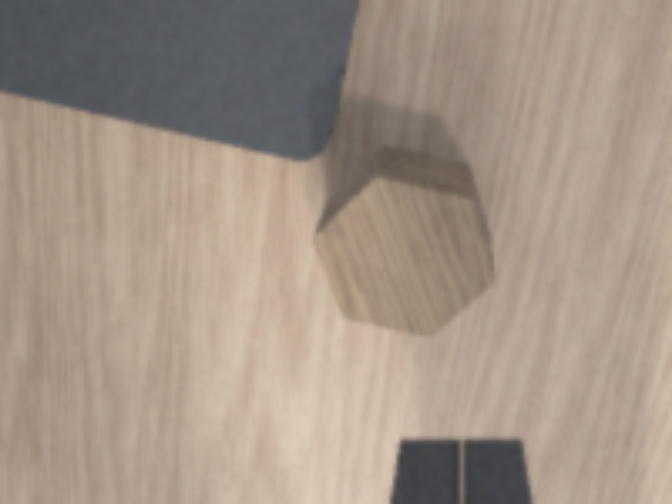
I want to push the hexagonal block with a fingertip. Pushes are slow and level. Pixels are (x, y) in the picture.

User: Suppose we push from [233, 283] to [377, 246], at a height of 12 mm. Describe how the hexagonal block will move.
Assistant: It slides along with almost no turn.
